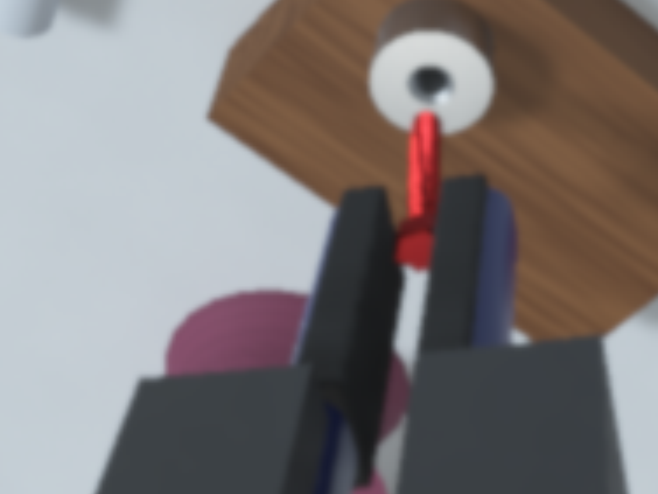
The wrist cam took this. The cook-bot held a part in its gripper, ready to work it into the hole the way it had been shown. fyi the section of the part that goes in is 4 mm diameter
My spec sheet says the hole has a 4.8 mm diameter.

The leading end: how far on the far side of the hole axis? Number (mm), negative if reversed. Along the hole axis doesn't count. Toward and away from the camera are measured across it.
-0.1

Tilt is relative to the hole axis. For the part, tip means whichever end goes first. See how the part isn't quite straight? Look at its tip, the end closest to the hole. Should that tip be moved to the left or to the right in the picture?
Right

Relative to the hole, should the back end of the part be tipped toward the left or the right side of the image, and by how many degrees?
Toward the left side, 2 degrees
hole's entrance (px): x=430, y=84
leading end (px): x=427, y=121
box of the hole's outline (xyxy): [413, 69, 448, 99]
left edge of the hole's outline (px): x=413, y=82
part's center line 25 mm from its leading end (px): x=422, y=245
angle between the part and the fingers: 9°
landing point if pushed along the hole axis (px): x=431, y=84
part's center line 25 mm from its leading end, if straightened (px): x=413, y=246
